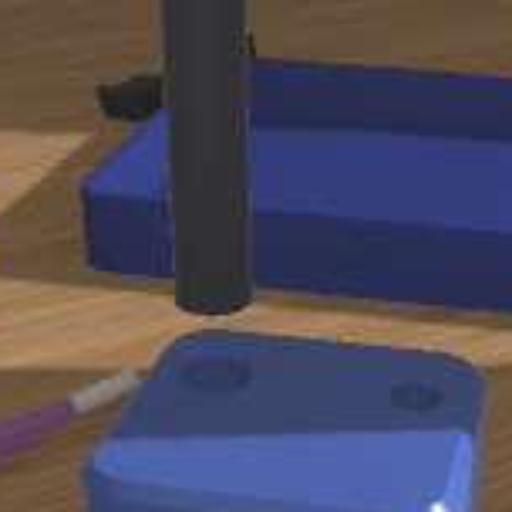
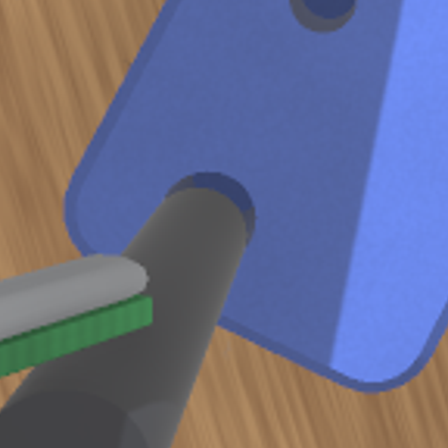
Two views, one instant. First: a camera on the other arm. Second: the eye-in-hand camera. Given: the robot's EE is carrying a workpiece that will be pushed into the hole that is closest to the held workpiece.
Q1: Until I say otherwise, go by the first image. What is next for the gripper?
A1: It's lined up and straight, so slide it straight in.
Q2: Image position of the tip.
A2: [213, 299]
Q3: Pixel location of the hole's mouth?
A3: [215, 375]
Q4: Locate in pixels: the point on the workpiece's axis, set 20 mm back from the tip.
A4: [208, 162]
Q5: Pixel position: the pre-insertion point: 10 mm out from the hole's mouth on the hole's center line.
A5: [212, 312]
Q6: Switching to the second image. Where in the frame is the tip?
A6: [196, 236]
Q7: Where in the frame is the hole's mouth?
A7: [207, 219]
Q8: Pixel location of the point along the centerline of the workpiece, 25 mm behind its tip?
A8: [170, 283]
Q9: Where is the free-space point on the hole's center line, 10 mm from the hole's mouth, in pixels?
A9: [198, 234]
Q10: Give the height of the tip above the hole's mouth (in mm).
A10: 11.9 mm
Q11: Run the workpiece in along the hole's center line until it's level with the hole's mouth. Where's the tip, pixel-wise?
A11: [207, 218]
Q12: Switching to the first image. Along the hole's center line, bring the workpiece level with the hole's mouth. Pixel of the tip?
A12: [215, 374]
